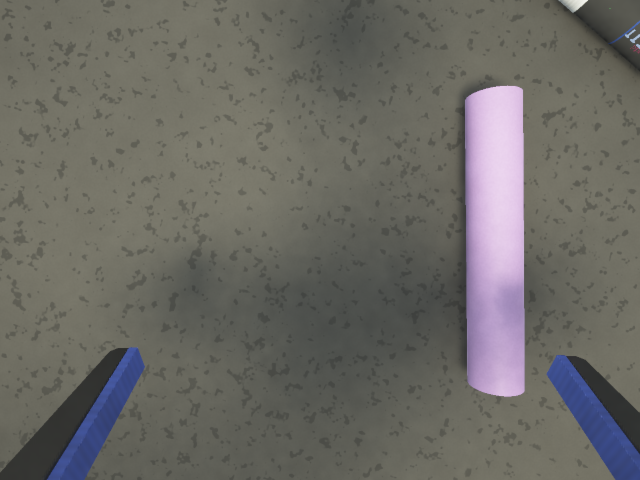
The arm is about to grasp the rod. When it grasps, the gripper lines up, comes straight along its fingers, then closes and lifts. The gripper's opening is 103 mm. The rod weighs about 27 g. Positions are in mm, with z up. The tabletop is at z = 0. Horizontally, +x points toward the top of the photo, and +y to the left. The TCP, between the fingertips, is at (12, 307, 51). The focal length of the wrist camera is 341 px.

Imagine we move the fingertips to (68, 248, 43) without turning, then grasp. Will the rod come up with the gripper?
No

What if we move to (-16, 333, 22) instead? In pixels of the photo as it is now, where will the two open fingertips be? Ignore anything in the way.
(108, 408) and (413, 414)

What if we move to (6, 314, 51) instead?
(114, 378) and (522, 385)
